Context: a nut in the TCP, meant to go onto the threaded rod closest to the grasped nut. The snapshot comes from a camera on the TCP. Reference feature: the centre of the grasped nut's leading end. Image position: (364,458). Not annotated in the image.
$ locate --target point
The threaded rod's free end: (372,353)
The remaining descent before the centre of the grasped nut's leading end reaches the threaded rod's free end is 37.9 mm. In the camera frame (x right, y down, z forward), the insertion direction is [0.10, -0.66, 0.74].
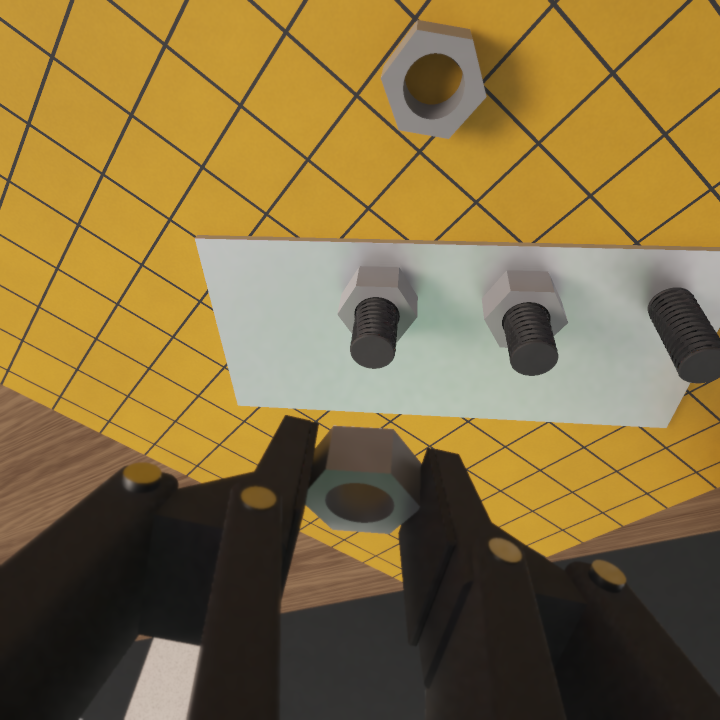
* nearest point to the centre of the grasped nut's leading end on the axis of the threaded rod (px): (357,475)
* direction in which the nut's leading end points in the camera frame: [0.10, -0.66, 0.74]
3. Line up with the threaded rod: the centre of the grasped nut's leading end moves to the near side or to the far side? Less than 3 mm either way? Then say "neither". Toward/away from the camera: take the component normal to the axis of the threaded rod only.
far side
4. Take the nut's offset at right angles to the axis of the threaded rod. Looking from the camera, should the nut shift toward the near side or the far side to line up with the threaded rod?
Far side
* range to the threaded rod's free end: 13.7 cm
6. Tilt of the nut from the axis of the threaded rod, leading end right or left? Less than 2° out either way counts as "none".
none
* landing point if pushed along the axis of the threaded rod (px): (378,336)
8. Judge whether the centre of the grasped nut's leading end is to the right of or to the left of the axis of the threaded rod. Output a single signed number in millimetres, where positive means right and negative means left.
1
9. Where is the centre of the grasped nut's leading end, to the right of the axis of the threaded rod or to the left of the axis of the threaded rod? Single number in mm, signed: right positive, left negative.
1
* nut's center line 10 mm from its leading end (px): (359,502)
